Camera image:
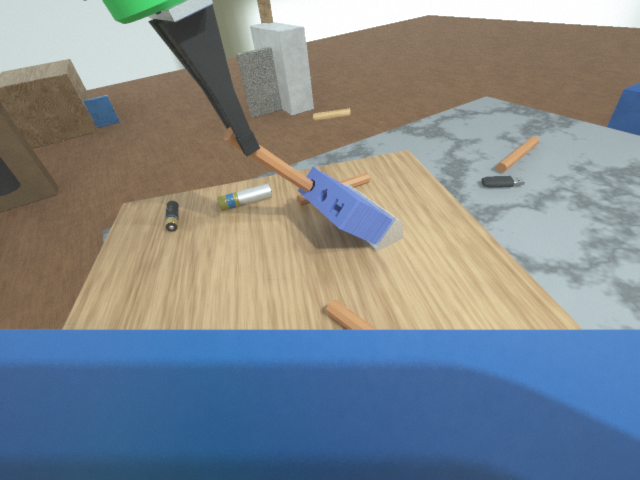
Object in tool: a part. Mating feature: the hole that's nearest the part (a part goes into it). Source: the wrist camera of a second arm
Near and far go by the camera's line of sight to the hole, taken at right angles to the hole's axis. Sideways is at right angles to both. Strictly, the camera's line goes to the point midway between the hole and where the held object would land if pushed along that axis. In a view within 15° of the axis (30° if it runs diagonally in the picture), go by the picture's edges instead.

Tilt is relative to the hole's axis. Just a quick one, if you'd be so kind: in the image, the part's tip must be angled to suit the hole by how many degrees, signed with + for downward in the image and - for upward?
-5°
